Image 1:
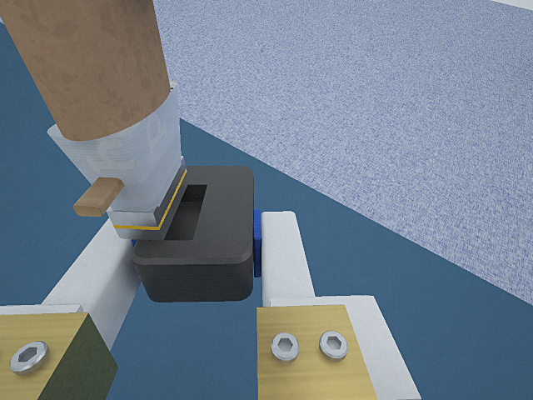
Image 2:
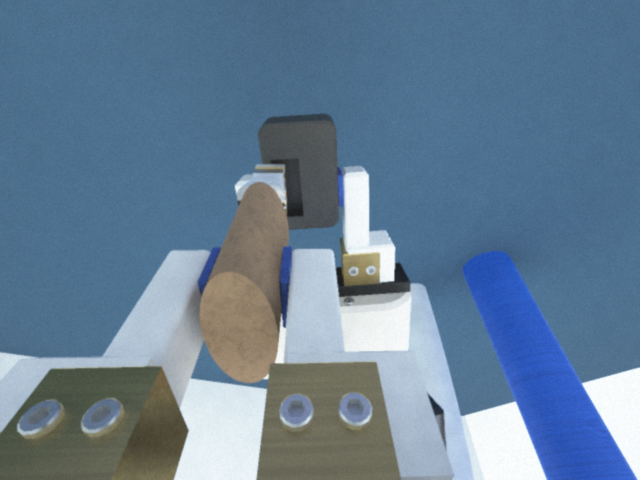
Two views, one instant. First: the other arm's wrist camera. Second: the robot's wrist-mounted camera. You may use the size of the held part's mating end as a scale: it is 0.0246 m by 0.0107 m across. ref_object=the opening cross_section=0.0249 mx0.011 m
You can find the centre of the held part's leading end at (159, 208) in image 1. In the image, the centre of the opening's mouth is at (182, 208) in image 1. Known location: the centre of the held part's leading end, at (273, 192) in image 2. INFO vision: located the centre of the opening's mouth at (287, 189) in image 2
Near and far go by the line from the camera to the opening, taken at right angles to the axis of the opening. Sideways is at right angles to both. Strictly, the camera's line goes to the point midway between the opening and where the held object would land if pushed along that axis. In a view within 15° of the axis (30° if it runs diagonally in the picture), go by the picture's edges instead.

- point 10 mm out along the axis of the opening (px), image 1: (175, 179)
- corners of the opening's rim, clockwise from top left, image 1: (173, 184), (207, 184), (192, 240), (148, 240)
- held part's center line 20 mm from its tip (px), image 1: (139, 145)
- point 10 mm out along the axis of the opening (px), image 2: (286, 198)
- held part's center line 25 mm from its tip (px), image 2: (266, 223)
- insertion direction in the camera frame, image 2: [-0.02, -0.50, 0.87]
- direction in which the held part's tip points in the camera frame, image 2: [-0.03, -0.54, 0.84]
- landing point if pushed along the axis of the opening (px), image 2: (273, 192)
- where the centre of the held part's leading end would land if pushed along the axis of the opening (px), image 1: (160, 210)
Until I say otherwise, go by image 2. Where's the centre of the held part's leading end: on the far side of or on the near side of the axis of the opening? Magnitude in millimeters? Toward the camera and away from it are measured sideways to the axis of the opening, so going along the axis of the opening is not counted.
3 mm to the far side
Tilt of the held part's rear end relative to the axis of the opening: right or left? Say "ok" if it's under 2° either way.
ok
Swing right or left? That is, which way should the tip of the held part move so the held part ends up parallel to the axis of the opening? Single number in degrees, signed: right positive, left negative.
1
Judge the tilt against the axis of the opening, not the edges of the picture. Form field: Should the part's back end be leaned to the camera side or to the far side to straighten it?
The back end should be leaned 3° to the camera side.
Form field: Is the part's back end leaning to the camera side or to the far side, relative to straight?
The back end leans 3° to the far side.
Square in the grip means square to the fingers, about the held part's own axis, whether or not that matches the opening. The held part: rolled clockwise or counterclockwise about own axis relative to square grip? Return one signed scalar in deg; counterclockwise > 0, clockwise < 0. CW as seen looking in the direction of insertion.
0
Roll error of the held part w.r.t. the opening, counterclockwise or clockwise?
clockwise
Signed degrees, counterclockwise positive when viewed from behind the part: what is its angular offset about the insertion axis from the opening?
-4
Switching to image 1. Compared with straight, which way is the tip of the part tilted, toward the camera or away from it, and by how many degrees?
Away from the camera, 3°
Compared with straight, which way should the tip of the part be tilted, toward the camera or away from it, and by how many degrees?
Toward the camera, 3°
